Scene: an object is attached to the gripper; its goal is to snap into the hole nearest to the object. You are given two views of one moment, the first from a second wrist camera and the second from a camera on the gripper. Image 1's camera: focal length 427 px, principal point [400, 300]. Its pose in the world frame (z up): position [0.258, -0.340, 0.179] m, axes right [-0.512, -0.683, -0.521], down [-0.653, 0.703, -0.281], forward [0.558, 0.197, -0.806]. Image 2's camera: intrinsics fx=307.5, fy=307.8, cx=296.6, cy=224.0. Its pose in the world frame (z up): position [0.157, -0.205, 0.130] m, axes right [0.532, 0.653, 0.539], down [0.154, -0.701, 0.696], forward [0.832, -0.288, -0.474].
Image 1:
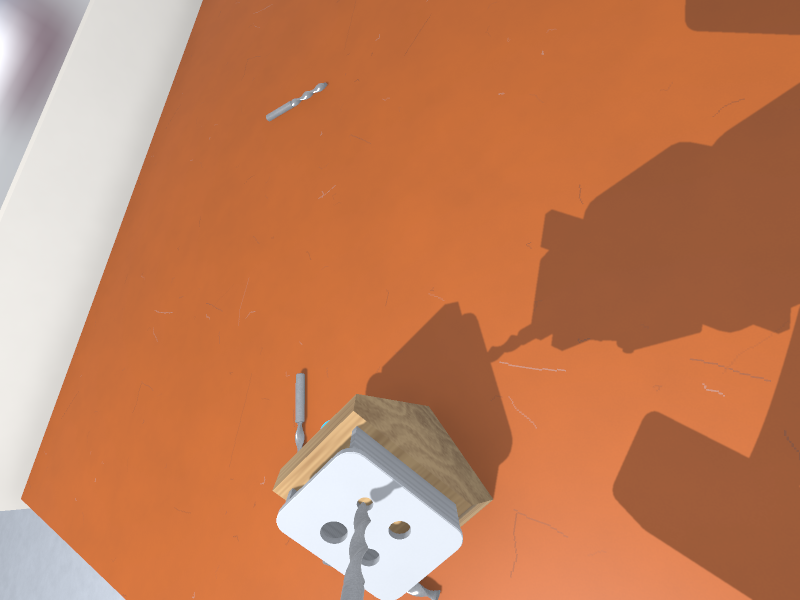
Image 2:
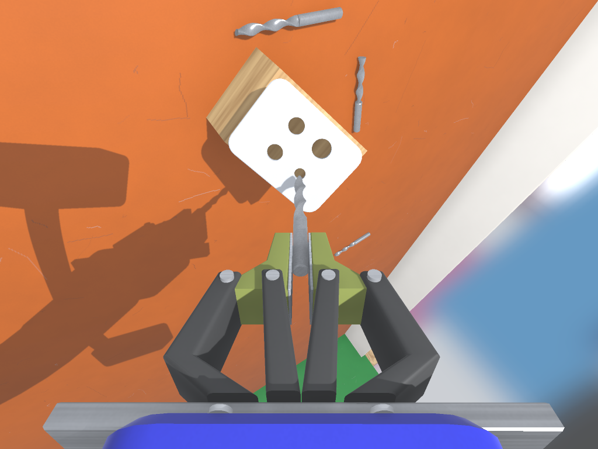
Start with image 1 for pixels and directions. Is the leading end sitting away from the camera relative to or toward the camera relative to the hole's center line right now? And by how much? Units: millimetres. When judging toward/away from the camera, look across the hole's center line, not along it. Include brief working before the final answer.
Image 1: leading end at [363, 509], hole at [365, 504]
Image 2: leading end at [300, 180], hole at [299, 173]
Let g be the gap along the axis, d the offset away from image 1's camera, and s the offset to the right in image 1
s ≈ -0.3 mm
In image 1 it looks 2.0 mm out along the axis: 0.67 g + 0.74 d = 2.0
In image 2 it looks 3.8 mm out along the axis: 0.21 g - 0.98 d - 0.03 s = 3.8
Solving: g = 5.9 mm, d = -2.6 mm
=> 2.6 mm toward

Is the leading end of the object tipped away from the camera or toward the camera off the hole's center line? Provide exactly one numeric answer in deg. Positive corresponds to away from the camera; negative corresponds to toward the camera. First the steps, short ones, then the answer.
If it were straight, the object would be seen about 43° from end-on
It's seen about 29° from end-on
Its rear end leans 43 - 29 = 14° toward the camera, so its leading end points away from the camera
=> +14
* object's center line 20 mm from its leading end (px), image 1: [359, 540]
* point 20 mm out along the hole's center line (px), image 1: [361, 544]
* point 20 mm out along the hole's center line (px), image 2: [299, 181]
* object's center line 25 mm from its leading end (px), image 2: [300, 201]
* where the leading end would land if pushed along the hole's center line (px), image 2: [300, 178]
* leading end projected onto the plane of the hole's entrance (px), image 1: [364, 499]
